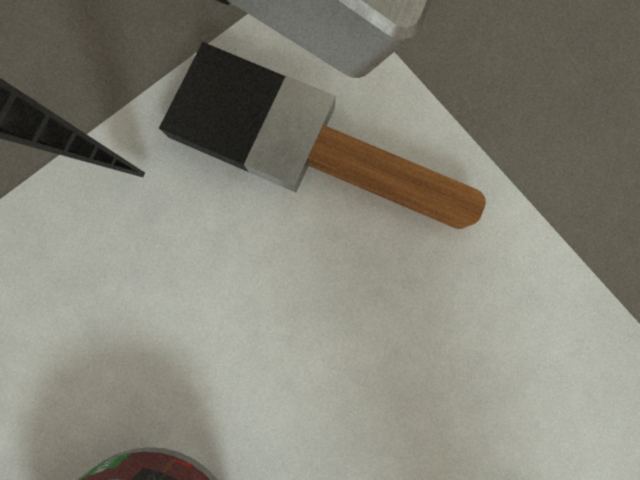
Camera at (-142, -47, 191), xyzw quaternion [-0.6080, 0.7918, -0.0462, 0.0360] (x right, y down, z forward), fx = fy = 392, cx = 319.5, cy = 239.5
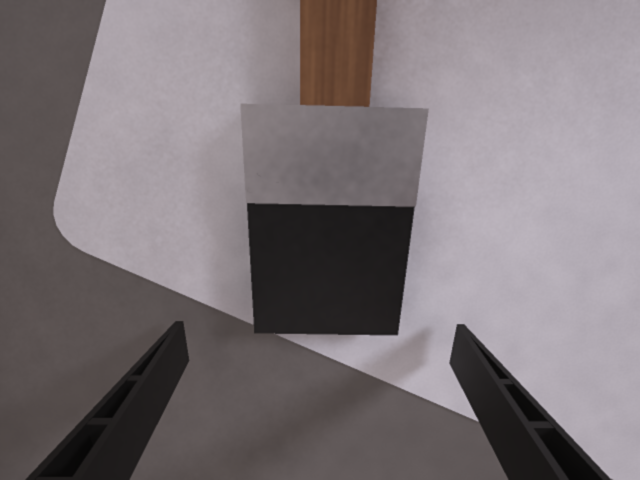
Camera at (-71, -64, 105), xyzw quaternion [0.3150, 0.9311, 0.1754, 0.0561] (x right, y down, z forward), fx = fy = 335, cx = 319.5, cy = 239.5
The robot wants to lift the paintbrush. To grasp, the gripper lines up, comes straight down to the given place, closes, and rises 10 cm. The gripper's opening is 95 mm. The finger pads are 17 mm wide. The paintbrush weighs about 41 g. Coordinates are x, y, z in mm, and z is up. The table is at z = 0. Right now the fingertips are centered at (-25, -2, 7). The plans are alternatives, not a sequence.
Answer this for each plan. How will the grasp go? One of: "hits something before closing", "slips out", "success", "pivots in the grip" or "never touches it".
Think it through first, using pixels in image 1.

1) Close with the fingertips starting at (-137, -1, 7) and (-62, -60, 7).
Open fingertips: (223, 301) and (305, 121)
Their height above the table: 7 mm
Way in: a finger hits the paintbrush at (321, 122).
Answer: hits something before closing

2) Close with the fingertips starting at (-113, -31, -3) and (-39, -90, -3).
Open fingertips: (275, 238) and (349, 73)
Their height above the table: -3 mm
Way in: a finger hits the table at (290, 244).
Answer: hits something before closing

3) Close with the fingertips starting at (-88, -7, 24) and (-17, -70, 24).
Open fingertips: (201, 189) and (300, 9)
Their height above the table: 24 mm
Way in: clear.
Between the pads: nothing. They close 11 mm short of it.
Answer: never touches it
